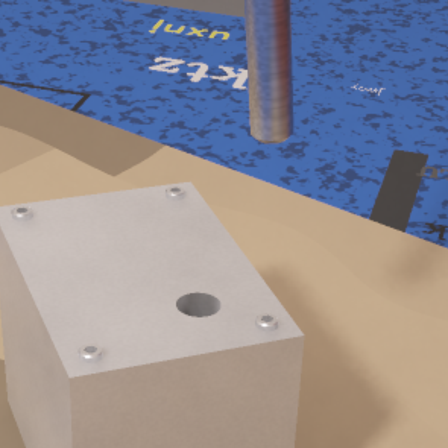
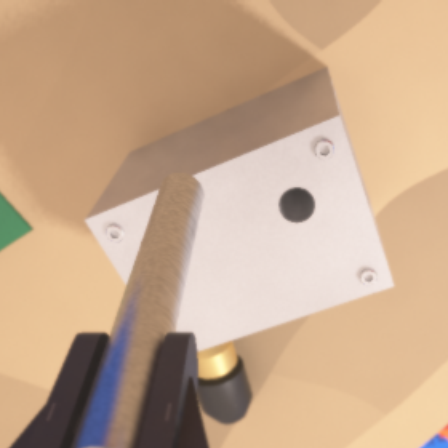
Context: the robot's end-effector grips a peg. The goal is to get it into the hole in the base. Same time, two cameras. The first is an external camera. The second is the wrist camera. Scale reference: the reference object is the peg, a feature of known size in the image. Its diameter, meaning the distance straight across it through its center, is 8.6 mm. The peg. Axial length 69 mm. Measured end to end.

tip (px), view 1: (272, 137)
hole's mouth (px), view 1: (198, 304)
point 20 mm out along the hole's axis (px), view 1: (201, 214)
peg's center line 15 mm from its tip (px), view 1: (269, 64)
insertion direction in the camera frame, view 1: [-0.06, 0.81, 0.59]
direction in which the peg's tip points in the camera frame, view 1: [0.04, 0.81, 0.59]
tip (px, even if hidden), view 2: (183, 191)
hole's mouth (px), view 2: (296, 205)
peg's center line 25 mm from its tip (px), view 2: (163, 261)
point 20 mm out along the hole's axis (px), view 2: (297, 241)
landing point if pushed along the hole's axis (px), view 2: (198, 149)
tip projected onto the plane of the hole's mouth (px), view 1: (265, 250)
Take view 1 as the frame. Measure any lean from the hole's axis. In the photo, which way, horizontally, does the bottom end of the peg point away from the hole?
Right
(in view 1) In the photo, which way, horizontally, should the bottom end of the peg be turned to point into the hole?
Left
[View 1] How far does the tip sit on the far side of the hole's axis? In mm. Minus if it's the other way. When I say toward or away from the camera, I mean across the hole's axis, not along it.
+22.7
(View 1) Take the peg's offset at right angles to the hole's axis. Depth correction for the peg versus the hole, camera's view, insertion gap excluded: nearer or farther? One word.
nearer
